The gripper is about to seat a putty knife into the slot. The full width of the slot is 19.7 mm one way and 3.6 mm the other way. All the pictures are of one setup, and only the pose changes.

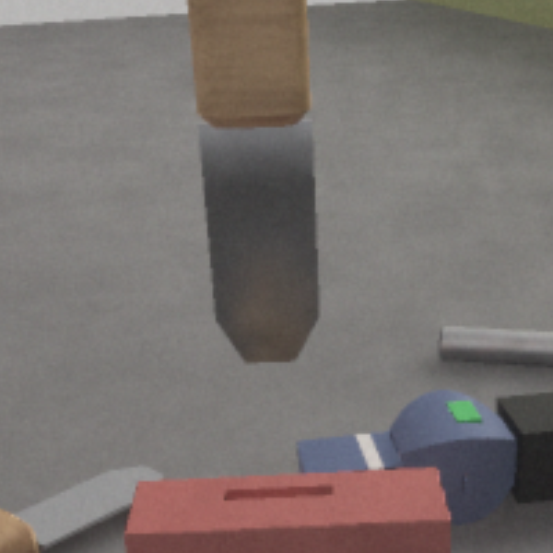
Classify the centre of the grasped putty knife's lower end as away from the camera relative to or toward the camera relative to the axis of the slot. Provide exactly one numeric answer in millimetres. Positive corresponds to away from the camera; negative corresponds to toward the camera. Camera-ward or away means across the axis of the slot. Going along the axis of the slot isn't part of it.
0.0
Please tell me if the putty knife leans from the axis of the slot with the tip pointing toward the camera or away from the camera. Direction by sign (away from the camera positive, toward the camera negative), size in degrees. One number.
0.0
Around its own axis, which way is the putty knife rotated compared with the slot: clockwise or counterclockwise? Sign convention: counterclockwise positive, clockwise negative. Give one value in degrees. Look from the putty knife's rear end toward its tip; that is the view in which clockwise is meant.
0.0
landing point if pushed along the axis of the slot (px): (279, 492)
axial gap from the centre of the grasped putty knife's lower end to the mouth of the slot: 25.7 mm

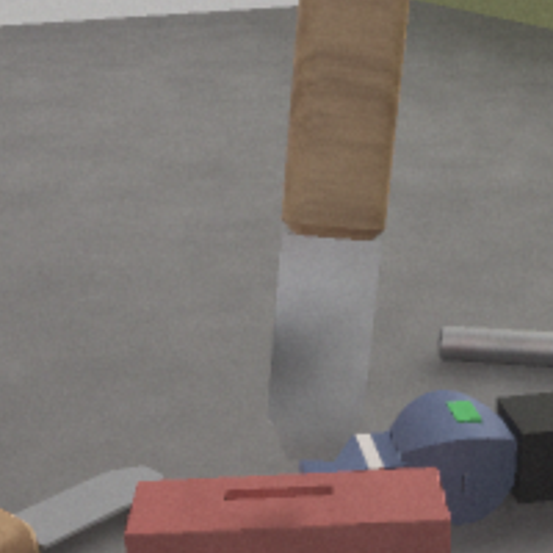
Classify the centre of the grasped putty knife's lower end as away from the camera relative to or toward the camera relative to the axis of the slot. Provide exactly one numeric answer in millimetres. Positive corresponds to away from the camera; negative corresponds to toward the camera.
-0.4
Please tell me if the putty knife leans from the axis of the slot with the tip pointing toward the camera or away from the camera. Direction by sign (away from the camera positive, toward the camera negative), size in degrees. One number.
-12.6
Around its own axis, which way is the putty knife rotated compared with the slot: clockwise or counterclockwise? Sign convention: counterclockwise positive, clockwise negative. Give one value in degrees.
9.0
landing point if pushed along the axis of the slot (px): (312, 491)
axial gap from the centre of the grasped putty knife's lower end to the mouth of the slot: 6.5 mm

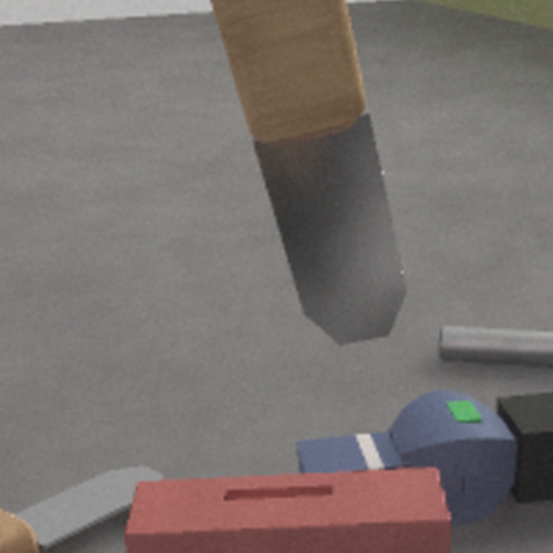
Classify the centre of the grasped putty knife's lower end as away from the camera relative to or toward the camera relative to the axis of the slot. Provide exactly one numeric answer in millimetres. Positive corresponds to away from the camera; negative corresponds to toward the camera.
0.6
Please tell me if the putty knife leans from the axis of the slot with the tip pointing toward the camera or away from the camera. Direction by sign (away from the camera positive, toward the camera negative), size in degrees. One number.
14.7
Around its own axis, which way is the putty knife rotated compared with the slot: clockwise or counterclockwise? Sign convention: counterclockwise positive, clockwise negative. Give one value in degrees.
-2.5
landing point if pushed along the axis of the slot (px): (366, 487)
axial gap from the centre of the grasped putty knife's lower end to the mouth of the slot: 28.8 mm

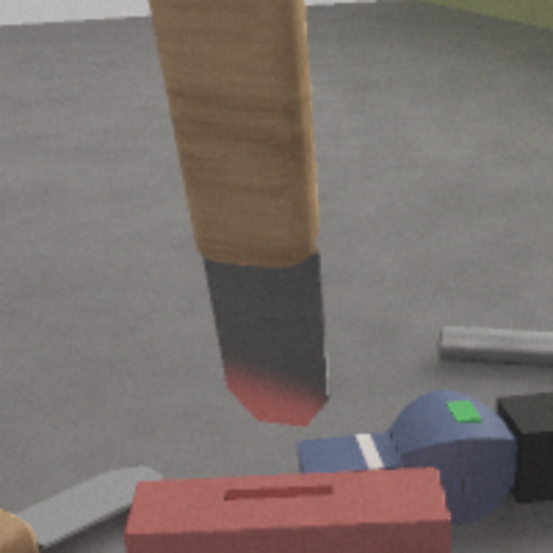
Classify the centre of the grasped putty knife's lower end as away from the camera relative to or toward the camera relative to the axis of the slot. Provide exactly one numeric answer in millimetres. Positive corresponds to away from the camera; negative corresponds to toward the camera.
-3.3
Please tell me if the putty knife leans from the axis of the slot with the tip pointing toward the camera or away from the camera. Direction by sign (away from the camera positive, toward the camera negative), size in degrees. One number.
23.4
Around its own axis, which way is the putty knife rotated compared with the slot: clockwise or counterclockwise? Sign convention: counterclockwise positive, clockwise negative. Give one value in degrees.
-14.4
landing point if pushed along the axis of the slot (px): (287, 501)
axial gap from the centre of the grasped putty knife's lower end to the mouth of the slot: 15.7 mm

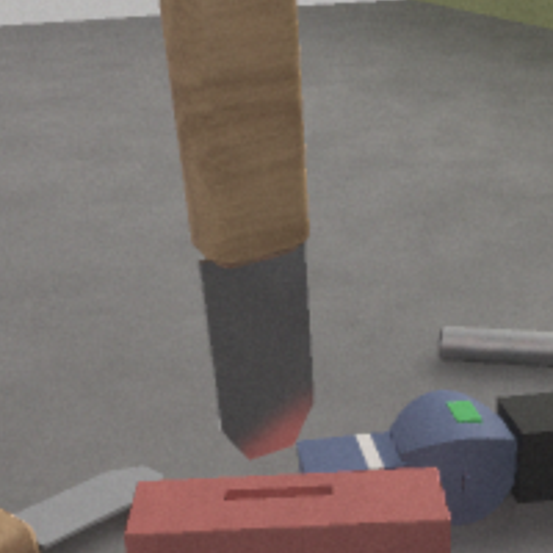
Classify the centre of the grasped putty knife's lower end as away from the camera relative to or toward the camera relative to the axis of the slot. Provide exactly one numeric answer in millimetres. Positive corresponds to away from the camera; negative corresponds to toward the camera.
-2.6
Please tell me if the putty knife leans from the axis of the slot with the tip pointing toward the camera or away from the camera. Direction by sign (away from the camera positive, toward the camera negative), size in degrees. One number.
10.1
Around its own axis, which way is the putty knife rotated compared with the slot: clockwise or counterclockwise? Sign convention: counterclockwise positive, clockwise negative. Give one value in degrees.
24.7
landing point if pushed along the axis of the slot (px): (274, 500)
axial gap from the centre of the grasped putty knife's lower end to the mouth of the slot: 9.8 mm

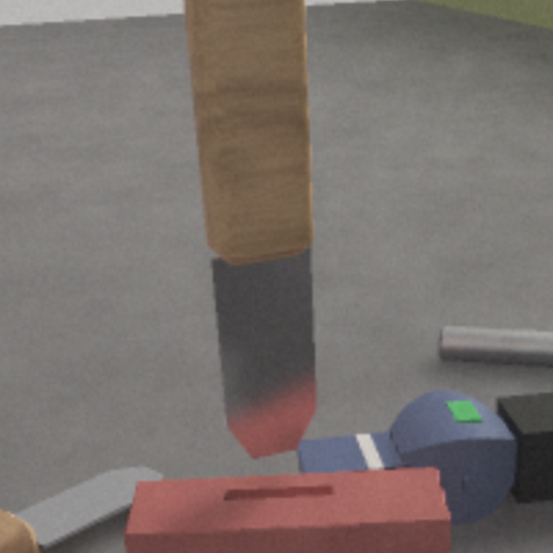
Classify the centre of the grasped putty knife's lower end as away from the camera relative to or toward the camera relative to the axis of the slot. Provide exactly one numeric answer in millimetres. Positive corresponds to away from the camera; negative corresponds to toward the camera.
7.4
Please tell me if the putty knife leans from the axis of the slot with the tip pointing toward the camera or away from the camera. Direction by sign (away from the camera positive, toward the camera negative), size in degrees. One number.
3.1
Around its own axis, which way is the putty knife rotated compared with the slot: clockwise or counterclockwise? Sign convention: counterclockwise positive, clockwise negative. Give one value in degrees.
19.1
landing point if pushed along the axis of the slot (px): (275, 473)
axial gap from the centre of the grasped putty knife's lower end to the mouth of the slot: 4.1 mm

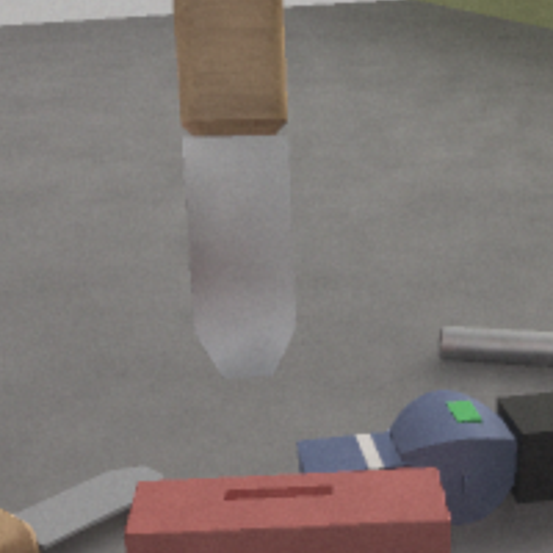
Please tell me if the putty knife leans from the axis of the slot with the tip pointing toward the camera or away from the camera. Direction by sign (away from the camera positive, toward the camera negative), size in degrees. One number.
-15.9
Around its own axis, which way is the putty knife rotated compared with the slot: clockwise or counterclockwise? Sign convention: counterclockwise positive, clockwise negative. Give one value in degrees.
10.4
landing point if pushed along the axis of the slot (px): (257, 493)
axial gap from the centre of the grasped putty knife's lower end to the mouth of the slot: 23.1 mm

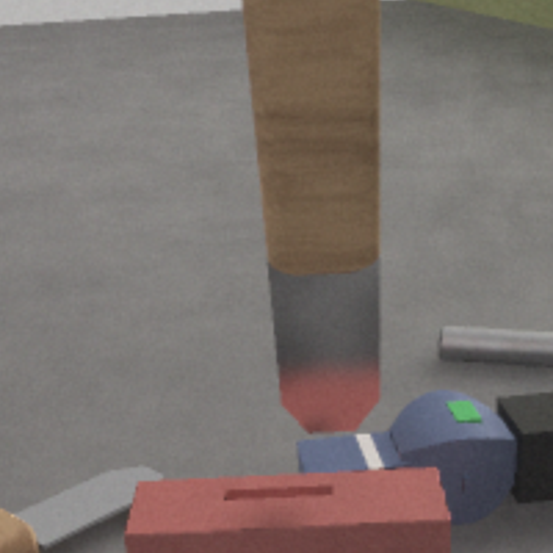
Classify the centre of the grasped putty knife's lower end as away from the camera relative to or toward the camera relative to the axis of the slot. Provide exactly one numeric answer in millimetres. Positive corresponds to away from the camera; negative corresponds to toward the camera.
4.2
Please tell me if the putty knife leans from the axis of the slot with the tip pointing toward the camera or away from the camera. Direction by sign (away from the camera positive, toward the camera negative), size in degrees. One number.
20.3
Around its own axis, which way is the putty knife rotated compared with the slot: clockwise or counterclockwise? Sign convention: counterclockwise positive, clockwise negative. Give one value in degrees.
0.0
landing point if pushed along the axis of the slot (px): (333, 478)
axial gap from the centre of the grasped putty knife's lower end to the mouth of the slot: 9.9 mm
